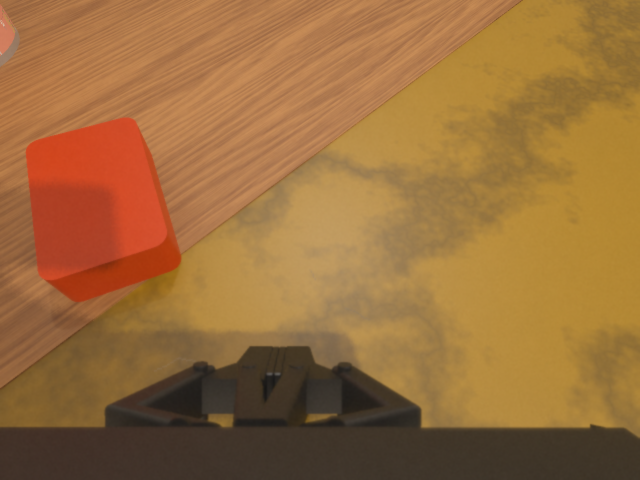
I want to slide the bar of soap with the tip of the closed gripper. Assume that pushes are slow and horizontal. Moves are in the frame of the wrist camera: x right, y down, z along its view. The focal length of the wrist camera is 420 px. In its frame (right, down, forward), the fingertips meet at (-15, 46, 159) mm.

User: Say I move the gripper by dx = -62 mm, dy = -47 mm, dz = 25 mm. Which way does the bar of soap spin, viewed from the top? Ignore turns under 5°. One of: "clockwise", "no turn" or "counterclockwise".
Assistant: no turn

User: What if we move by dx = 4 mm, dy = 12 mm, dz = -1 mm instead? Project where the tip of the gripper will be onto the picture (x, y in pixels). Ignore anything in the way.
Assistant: (289, 393)

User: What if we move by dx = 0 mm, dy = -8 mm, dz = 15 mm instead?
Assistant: (282, 331)

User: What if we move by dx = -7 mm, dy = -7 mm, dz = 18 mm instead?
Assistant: (266, 330)
